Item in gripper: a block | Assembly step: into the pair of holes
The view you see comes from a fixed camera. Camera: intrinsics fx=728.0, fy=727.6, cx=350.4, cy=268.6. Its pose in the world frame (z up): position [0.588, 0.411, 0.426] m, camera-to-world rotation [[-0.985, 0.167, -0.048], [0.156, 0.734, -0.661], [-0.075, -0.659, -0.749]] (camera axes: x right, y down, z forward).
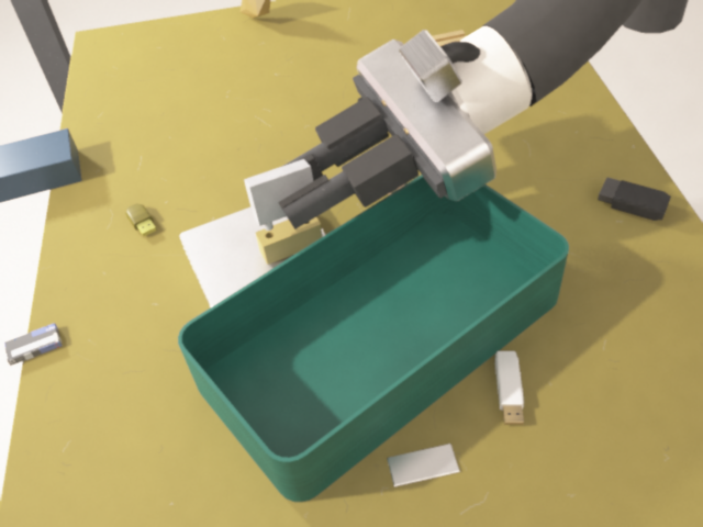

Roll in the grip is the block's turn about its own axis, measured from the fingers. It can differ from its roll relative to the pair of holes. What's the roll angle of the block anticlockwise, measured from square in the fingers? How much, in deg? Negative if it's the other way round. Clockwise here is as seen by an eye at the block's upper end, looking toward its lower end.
0

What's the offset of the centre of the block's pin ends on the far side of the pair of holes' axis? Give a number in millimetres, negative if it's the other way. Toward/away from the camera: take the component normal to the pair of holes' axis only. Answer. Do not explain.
-6.4

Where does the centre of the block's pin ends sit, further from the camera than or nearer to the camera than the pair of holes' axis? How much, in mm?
nearer, 6.4 mm

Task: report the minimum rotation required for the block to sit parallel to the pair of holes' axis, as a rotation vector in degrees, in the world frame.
[-11, -2, 0]

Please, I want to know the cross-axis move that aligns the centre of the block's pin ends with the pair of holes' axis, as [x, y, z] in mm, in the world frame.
[1.6, -6.3, 0.0]

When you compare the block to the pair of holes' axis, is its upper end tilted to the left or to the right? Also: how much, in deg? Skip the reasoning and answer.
left, 1°

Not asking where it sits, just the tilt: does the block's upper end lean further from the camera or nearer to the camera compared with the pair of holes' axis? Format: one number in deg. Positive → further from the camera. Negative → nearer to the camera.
11

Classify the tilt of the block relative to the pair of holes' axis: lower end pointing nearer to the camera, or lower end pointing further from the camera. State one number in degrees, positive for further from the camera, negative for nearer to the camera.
-11

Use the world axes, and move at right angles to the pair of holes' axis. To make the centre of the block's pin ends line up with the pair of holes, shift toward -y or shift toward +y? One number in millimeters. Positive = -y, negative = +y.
6.3

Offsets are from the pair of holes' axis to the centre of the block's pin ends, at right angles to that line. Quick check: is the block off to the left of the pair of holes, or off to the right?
It's off to the right.

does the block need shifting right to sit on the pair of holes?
no
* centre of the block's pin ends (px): (288, 221)
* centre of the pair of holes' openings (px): (287, 228)
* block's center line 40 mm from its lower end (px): (277, 175)
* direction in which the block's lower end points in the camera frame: [0.14, 0.78, 0.61]
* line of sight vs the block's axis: 57°
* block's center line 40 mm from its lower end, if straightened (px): (280, 181)
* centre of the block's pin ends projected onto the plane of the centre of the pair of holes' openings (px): (290, 233)
